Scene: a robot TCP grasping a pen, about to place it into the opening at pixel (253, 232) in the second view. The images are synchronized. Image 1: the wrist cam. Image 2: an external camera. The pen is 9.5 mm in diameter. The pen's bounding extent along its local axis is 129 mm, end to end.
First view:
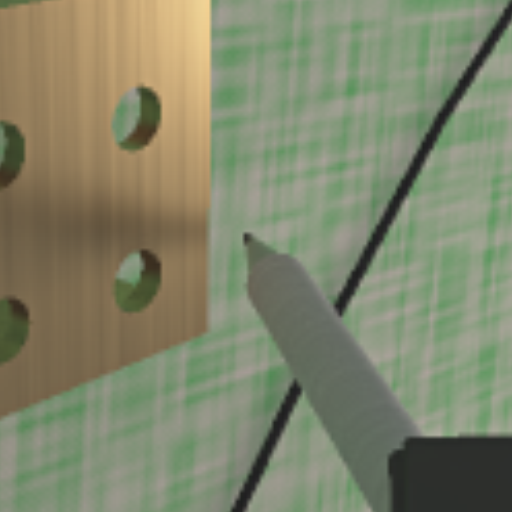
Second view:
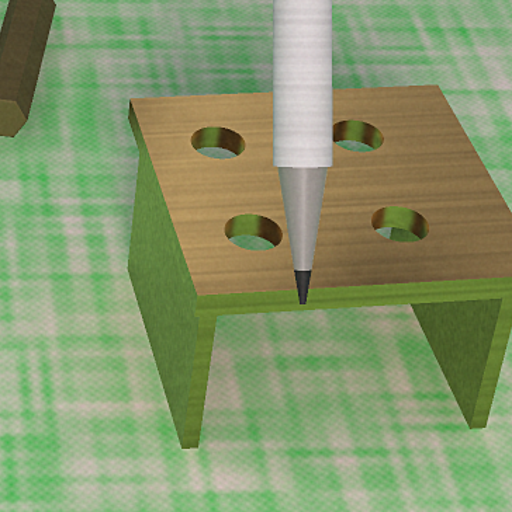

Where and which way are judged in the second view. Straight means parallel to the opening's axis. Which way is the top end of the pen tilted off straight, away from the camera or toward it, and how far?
Away from the camera, 33 degrees

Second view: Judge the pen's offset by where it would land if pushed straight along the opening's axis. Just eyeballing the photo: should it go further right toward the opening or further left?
It should go further left.

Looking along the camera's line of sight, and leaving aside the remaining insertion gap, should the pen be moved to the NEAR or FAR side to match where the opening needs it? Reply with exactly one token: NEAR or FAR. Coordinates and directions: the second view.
FAR

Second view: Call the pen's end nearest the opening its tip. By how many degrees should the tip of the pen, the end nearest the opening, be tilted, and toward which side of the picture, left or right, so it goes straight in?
9° to the left

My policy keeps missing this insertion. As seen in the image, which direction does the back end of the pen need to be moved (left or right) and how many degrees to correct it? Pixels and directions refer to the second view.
Right, 9 degrees

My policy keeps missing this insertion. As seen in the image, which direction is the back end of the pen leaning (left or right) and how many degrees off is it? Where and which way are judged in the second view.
Left, 9 degrees
